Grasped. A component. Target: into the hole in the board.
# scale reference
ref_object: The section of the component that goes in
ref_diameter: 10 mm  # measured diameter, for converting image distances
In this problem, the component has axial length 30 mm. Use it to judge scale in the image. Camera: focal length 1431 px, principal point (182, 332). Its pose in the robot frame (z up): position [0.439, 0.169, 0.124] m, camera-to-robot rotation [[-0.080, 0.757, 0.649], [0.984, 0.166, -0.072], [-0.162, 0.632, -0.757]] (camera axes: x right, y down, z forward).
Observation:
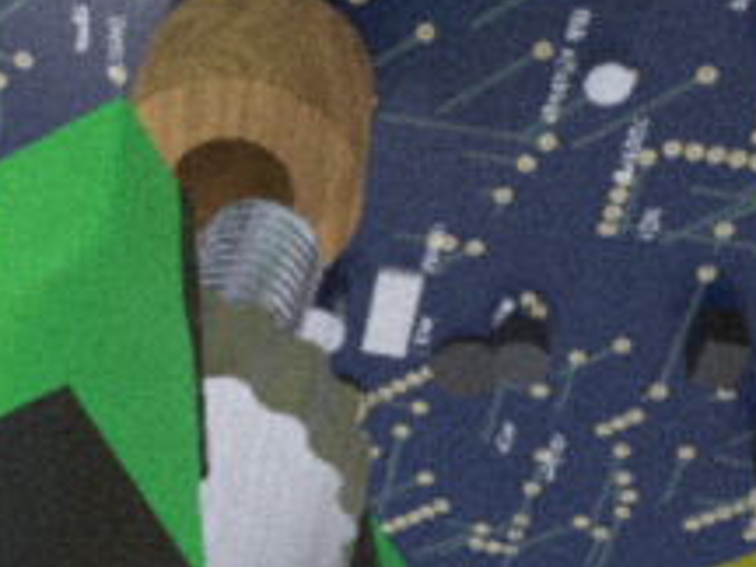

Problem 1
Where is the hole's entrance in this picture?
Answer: (232, 191)
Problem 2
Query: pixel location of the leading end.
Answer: (262, 251)
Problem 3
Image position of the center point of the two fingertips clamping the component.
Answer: (213, 377)
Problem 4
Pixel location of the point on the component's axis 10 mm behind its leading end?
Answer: (234, 324)
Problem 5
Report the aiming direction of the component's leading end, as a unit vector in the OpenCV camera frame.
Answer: [0.25, -0.57, 0.78]
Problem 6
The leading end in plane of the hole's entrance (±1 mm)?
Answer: no
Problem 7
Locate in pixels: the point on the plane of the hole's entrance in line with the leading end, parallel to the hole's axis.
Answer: (272, 204)
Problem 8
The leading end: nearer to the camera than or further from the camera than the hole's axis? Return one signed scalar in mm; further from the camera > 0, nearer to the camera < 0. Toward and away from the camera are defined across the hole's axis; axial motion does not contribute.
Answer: 0
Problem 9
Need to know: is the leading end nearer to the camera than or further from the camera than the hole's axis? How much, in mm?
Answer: 0 mm
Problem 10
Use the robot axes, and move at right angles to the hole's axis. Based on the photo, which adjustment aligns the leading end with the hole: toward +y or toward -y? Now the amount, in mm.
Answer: 3 mm -y
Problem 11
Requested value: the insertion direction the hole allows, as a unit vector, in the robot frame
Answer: [0.00, 0.00, -1.00]
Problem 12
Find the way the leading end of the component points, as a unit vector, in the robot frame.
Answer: [0.05, 0.10, -0.99]
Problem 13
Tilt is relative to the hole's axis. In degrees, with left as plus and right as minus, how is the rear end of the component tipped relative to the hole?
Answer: +6°
